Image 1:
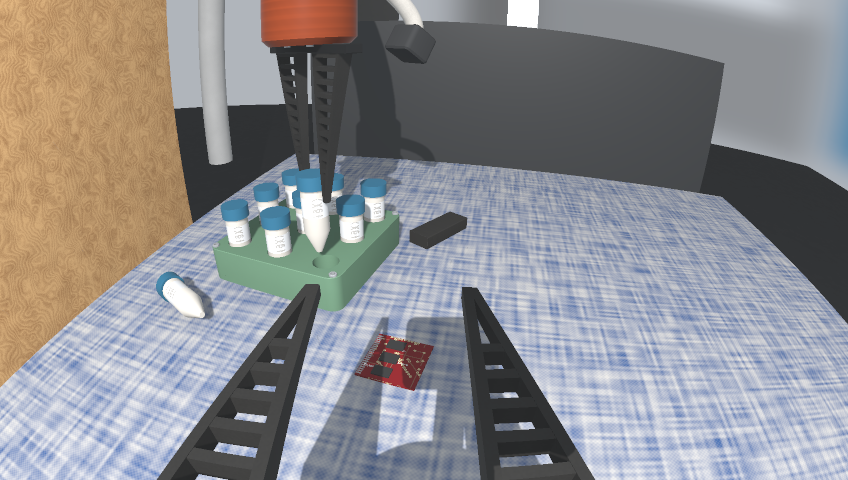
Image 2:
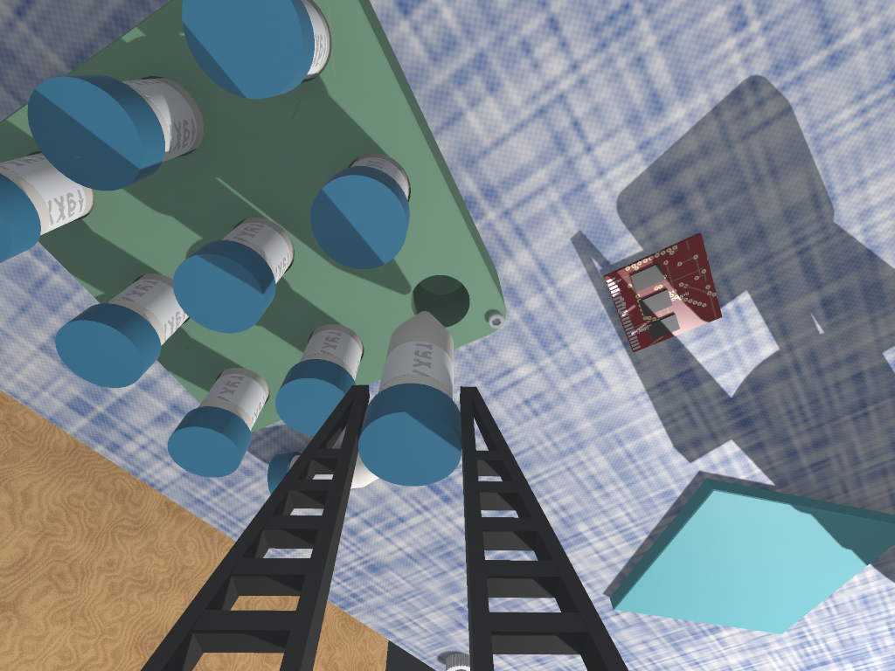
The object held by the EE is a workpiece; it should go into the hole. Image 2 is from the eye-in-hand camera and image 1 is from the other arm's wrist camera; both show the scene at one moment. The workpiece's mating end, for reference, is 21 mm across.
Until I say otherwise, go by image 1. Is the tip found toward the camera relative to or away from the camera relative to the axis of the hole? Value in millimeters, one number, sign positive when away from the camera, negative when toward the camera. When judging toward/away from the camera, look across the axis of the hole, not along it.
3.8
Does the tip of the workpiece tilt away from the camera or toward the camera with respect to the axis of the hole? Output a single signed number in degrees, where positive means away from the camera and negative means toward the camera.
-1
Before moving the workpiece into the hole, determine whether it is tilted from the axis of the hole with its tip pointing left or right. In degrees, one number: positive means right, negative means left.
1
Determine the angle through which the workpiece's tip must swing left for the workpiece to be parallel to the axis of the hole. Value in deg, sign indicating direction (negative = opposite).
1
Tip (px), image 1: (319, 250)
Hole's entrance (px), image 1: (325, 261)
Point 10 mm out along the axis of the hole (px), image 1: (324, 250)
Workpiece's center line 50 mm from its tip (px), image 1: (313, 192)
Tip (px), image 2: (425, 317)
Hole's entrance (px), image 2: (440, 302)
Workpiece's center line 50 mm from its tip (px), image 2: (414, 408)
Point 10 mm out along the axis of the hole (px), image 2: (440, 315)
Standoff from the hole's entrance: 8.5 mm
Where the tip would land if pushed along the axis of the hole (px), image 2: (425, 306)
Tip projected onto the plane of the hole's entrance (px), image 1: (320, 259)
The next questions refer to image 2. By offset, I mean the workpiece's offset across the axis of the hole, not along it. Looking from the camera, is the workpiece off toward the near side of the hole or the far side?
Far side
